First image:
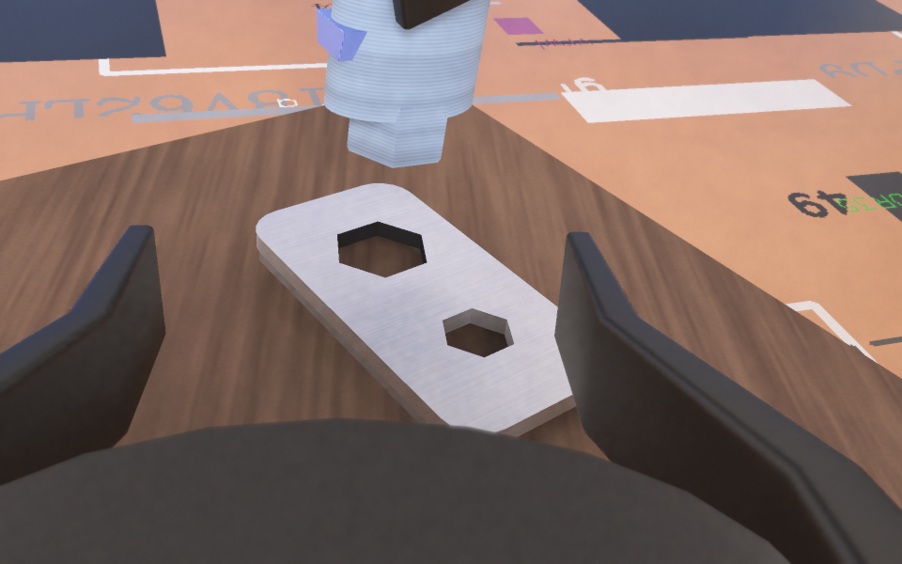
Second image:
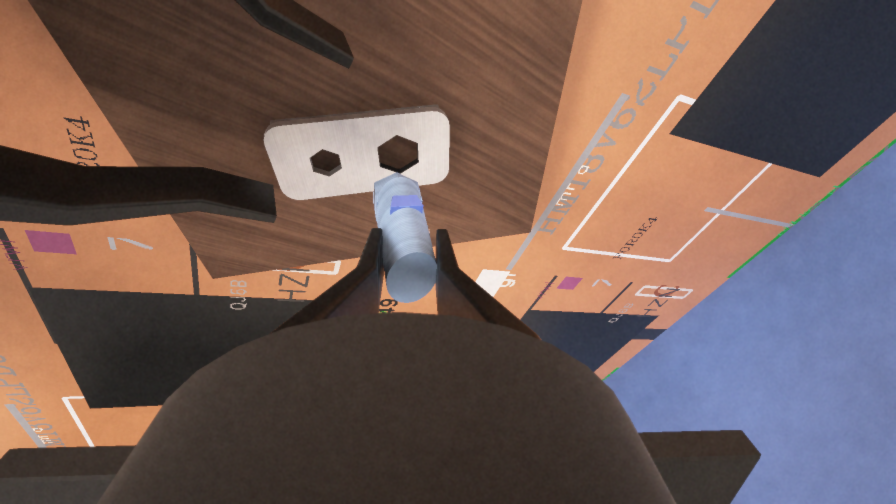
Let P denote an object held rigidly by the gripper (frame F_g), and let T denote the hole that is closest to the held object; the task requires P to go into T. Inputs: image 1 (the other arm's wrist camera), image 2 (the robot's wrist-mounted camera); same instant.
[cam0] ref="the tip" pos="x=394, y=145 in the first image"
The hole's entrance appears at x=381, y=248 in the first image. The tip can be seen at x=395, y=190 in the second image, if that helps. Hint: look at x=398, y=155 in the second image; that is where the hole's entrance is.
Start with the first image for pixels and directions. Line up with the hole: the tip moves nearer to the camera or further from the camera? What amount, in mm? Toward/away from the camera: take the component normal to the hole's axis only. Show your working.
The first image: tip at x=394, y=145, hole at x=381, y=248
The second image: tip at x=395, y=190, hole at x=398, y=155
Let g be the gap along the axis, d the offset away from the first image's camera, and s the offset to the right in the first image
s ≈ 1.3 mm
In the first image it looks 19.9 mm out along the axis: 0.83 g + 0.56 d = 19.9
In the second image it looks -4.6 mm across the axis (right is positive): 0.74 d - 0.68 s = -4.6
Solving: g = 27.4 mm, d = -5.0 mm
=> 5.0 mm further
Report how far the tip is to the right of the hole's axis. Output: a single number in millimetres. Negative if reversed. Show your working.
Tip at x=394, y=145, hole at x=381, y=248
Gap along the axis ≈ 27.5 mm
Pushed straight in, it lands at x=386, y=262
Its miss has a component of 6.2 px to the right
Scale that way ≈ 4.72 px/mm
Offset = 6.2 / 4.72 = 1.3 mm
=> 1.3
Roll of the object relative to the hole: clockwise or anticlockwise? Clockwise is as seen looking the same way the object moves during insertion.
Clockwise
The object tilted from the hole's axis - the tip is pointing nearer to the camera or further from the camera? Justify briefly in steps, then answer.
Tip at x=394, y=145
20 mm back along its center line: x=407, y=45
If it were straight, that would be at x=401, y=46
The difference has a component of 2.1 px further from the camera
At about 2.15 px/mm, that's 2.1 / 2.15 = 1.0 mm
Its rear end leans asin(1.0 / 20) = 3° that way, so its tip points nearer to the camera
=> Nearer
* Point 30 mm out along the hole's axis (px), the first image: x=389, y=121
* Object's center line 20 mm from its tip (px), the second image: x=401, y=226
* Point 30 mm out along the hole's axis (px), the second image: x=407, y=196
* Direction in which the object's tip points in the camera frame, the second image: [-0.21, -0.77, 0.60]
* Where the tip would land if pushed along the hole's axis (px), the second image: x=387, y=152
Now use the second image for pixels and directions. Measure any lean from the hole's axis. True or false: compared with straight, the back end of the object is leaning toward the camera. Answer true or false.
false
